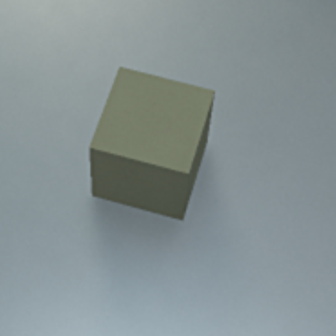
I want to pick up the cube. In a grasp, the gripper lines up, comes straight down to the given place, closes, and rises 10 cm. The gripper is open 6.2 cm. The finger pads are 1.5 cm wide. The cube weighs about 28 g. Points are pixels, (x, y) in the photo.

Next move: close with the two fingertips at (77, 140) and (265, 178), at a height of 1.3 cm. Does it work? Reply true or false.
true
